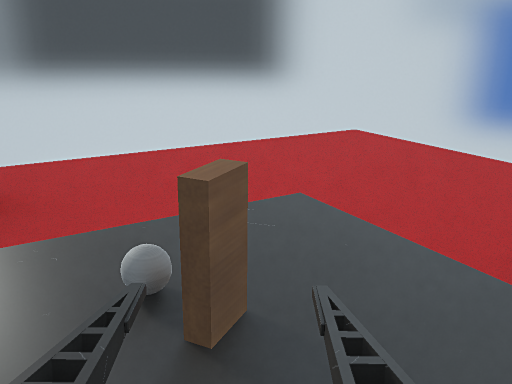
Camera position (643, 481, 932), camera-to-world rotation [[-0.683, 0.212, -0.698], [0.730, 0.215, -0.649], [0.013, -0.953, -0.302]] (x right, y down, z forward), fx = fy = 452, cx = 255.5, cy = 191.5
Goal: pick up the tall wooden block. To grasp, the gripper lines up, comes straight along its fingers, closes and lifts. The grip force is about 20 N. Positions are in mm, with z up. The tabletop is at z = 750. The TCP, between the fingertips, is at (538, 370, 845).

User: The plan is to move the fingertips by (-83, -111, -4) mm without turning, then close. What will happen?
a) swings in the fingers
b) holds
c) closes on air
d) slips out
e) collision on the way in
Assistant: b

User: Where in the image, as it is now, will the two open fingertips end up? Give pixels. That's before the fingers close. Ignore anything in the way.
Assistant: (157, 190) and (251, 191)

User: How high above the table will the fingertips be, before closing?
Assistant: 91 mm
